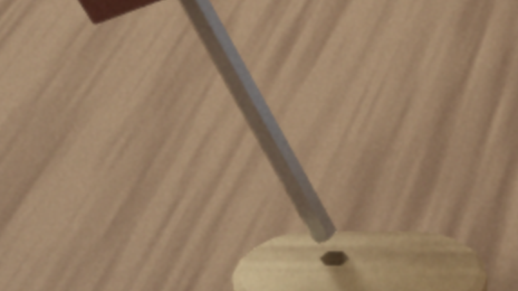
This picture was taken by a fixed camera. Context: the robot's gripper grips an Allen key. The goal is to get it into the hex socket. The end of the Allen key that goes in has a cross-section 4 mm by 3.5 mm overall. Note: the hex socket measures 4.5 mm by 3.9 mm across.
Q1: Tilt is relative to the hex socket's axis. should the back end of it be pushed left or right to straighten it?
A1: right
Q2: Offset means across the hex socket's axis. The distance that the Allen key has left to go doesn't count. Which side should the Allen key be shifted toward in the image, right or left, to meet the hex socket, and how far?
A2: Right, 1.1 mm
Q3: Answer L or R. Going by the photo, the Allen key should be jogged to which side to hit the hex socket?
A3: R
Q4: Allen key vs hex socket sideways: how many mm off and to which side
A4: 1.1 mm, left
